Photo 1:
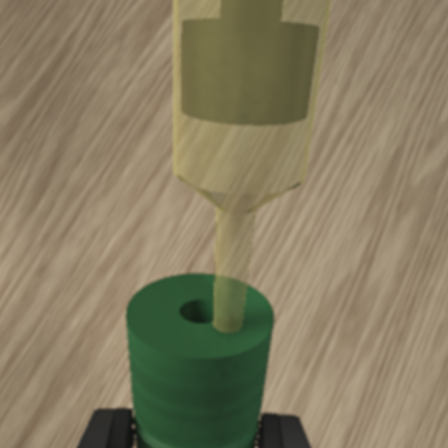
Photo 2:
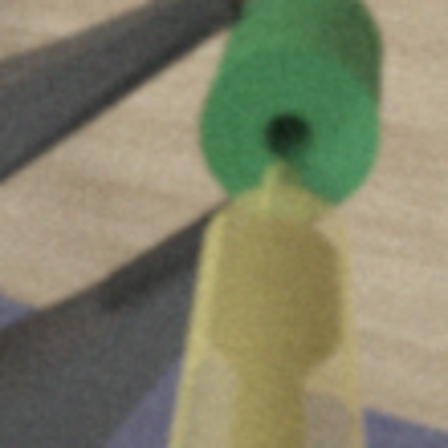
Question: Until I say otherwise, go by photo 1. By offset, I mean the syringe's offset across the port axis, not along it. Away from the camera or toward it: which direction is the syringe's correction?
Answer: Away from the camera.
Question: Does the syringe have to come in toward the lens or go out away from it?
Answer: out
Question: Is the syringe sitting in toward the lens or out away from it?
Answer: in
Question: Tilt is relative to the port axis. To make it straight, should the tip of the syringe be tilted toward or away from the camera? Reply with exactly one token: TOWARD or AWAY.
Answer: AWAY
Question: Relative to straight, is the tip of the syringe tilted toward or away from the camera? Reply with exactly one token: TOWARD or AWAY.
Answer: TOWARD
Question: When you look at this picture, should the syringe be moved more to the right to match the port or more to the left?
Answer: left
